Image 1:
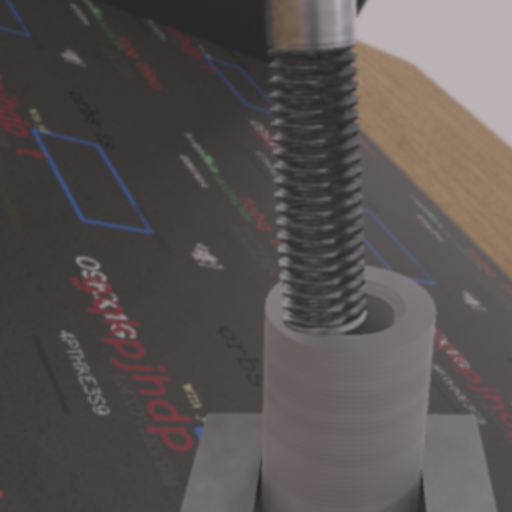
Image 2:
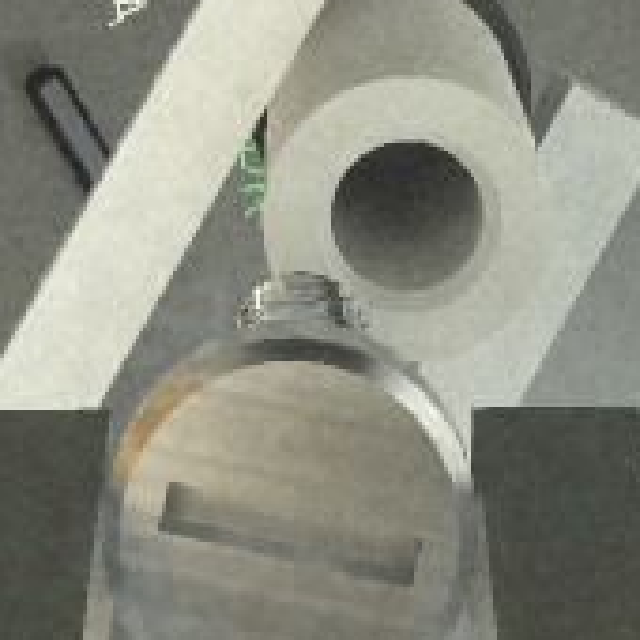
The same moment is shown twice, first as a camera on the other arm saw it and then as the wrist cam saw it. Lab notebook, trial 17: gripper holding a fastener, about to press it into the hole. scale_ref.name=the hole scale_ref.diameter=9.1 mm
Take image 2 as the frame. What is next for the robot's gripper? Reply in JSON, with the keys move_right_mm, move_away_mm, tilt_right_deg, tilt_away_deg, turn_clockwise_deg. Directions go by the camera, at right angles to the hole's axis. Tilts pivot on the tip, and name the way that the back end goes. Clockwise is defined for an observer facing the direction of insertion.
{"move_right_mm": 6.7, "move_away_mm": -5.5, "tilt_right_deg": 0, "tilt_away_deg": 9, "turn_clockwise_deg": 0}
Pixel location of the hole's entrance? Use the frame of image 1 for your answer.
(351, 305)
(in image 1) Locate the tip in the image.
(324, 318)
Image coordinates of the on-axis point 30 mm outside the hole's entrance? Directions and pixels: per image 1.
(367, 17)
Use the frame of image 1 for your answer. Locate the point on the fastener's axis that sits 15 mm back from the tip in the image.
(317, 161)
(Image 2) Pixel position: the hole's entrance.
(407, 220)
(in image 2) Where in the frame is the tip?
(300, 339)
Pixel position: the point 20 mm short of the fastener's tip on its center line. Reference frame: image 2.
(297, 402)
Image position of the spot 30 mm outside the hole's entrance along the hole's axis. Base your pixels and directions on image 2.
(432, 391)
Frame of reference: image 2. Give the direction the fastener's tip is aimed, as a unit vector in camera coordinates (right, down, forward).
[-0.03, 0.10, 0.99]
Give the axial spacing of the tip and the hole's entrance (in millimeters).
3 mm
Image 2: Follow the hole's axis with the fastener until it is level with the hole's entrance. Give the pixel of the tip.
(300, 321)
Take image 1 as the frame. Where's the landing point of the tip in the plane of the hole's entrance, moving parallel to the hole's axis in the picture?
(323, 350)
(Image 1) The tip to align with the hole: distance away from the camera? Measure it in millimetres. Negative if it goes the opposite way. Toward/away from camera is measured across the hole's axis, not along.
8
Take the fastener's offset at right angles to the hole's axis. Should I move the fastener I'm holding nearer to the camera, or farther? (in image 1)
I should move it farther.
